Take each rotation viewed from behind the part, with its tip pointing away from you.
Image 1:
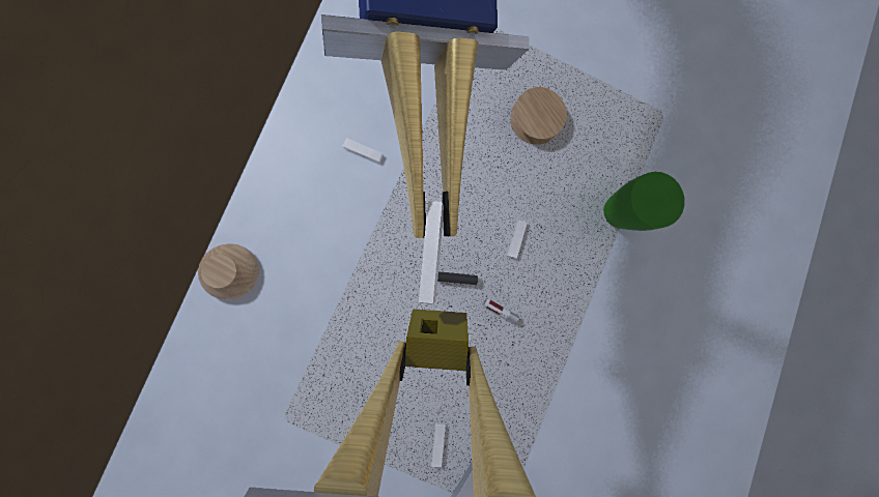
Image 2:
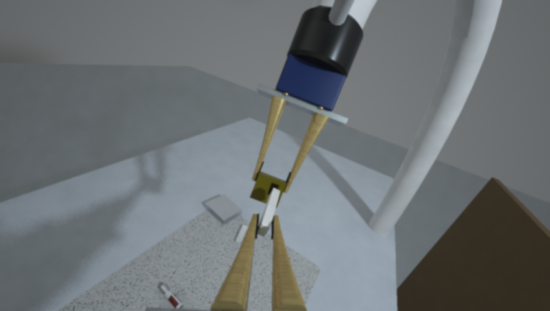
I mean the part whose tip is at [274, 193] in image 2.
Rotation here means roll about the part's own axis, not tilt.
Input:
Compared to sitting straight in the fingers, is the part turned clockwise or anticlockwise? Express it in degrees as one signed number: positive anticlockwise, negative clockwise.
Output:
-21
